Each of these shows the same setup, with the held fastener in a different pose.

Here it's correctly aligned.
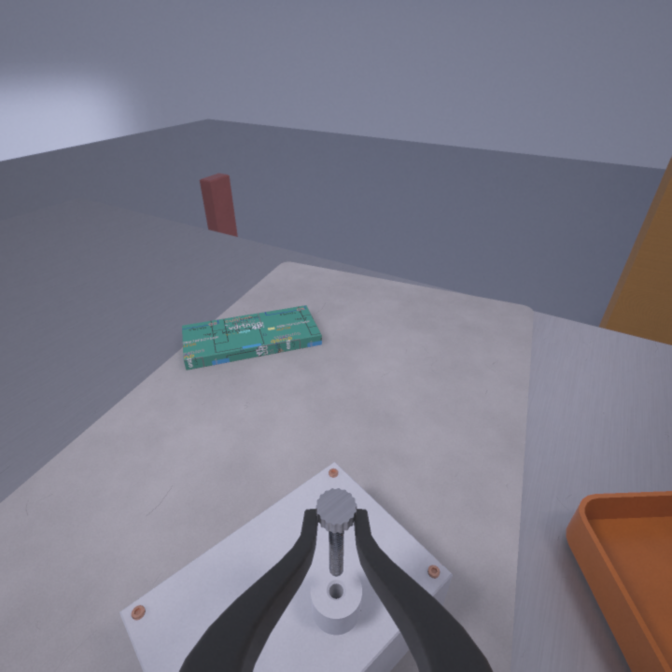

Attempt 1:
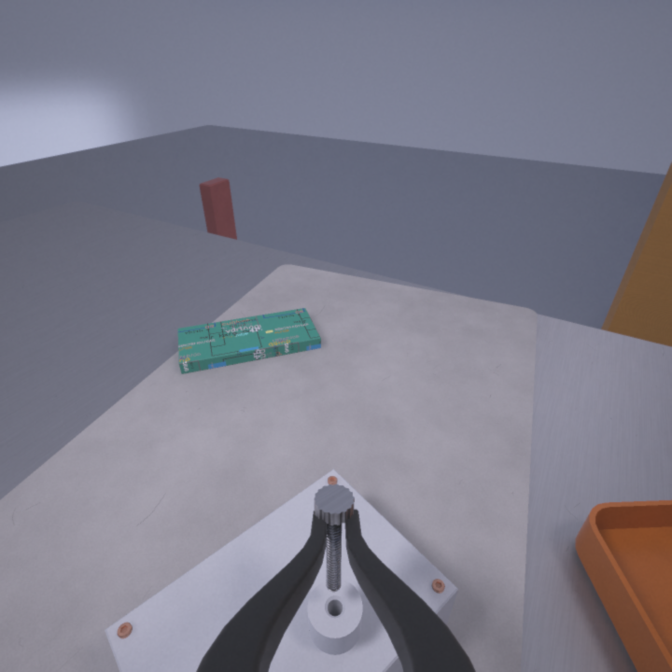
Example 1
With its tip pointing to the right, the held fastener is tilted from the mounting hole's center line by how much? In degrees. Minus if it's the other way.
-1
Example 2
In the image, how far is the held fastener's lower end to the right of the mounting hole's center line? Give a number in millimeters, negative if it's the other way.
-0.5
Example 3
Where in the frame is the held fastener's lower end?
x=333, y=585
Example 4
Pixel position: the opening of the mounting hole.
x=335, y=606
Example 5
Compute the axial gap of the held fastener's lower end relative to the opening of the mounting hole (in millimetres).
10.7 mm

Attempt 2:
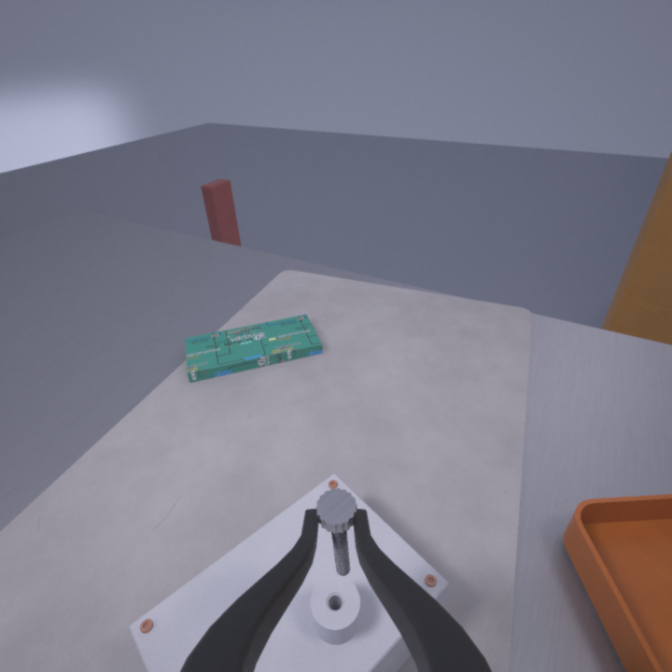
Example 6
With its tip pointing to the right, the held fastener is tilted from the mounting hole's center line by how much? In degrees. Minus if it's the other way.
2
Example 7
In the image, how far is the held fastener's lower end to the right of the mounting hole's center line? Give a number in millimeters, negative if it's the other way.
3.5
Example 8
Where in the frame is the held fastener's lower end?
x=343, y=569
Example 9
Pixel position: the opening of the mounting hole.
x=335, y=601
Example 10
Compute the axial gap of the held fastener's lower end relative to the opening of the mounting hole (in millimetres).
24.4 mm

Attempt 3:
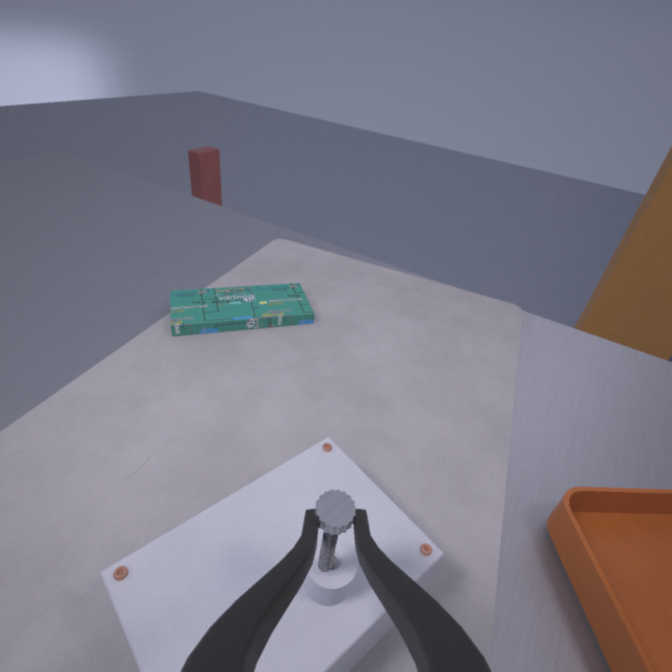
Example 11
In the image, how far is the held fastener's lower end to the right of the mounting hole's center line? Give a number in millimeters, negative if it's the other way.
-2.0
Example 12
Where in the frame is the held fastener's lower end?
x=324, y=565
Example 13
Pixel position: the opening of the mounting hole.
x=331, y=560
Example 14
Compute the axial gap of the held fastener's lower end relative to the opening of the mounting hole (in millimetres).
2.5 mm

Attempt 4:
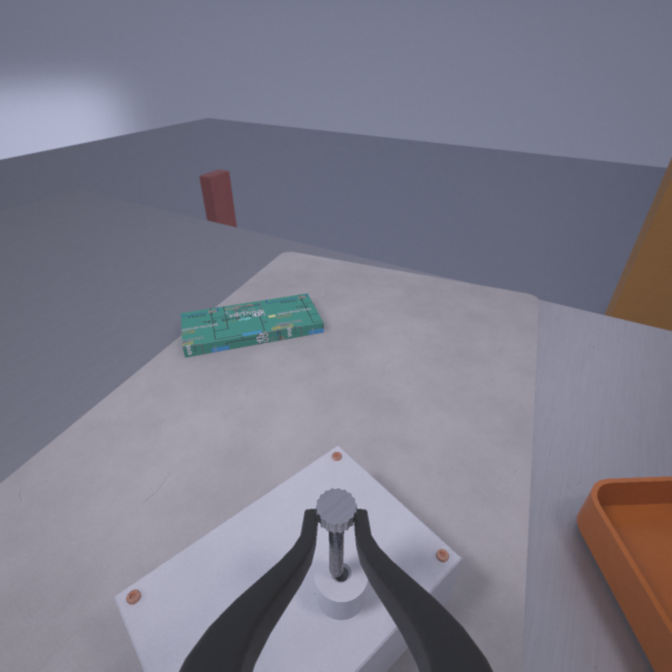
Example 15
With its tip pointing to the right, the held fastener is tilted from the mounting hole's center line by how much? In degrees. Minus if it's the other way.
0
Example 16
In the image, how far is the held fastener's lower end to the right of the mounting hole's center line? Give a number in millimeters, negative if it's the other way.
-1.7
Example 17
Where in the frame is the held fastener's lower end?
x=336, y=569
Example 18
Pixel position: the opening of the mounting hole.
x=341, y=572
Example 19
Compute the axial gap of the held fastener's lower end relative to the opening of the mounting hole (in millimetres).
2.1 mm

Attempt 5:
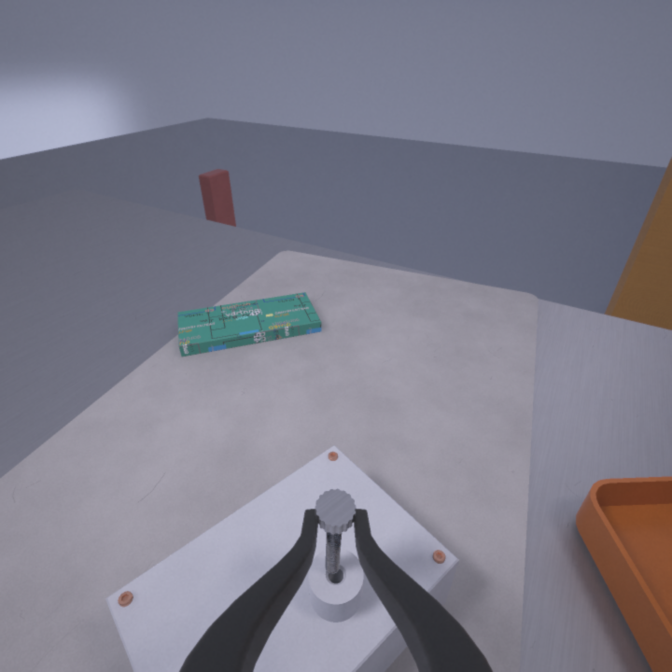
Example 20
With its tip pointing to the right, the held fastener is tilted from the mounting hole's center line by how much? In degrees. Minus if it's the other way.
-2
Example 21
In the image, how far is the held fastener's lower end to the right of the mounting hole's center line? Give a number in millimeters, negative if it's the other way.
-1.3
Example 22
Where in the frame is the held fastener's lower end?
x=332, y=567
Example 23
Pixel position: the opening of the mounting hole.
x=335, y=574
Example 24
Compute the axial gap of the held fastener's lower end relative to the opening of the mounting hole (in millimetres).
0.3 mm

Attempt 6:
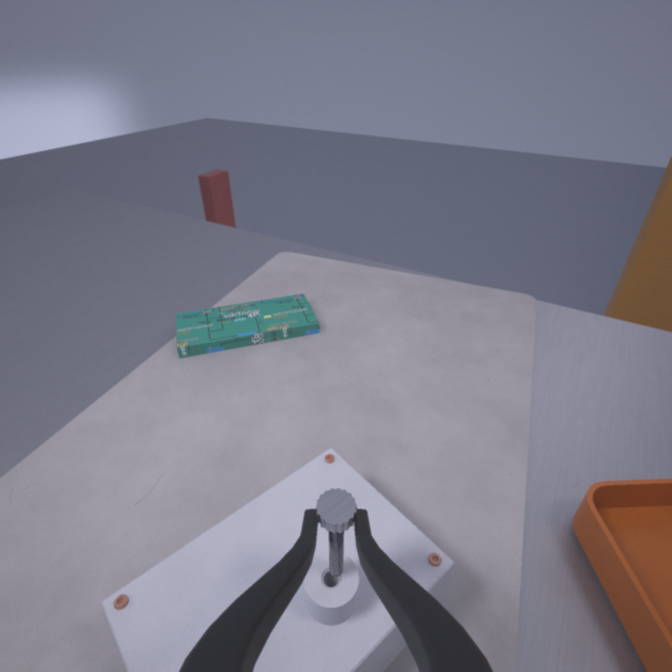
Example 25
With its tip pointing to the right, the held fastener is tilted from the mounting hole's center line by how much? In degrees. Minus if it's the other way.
0
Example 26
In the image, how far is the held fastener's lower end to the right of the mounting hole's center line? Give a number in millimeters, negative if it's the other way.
1.7
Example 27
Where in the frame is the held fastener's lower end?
x=336, y=569
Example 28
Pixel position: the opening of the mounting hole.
x=331, y=577
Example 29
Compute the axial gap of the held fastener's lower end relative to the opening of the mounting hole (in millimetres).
1.3 mm

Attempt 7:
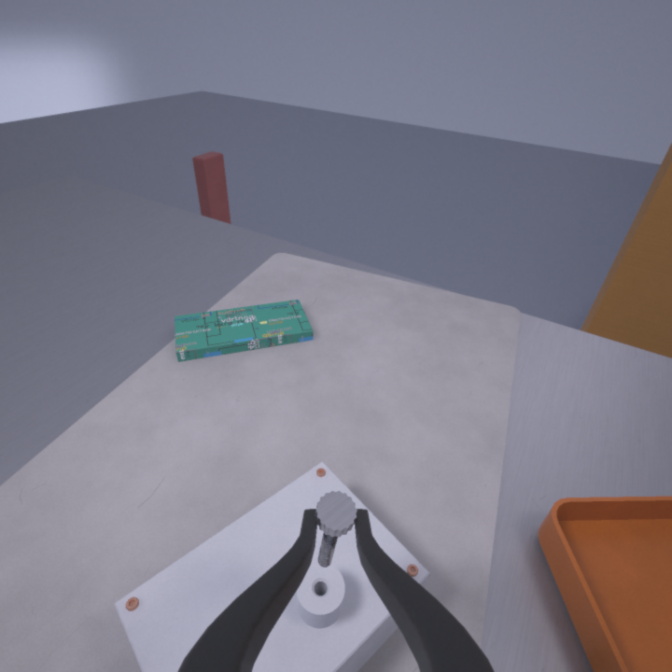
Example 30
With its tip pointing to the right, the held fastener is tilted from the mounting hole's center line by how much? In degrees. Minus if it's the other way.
-4
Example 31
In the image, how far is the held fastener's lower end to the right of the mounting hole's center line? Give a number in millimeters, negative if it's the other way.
0.9
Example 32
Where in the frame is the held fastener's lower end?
x=324, y=560
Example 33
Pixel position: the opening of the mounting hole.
x=320, y=587
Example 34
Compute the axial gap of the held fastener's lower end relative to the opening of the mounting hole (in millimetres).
24.9 mm
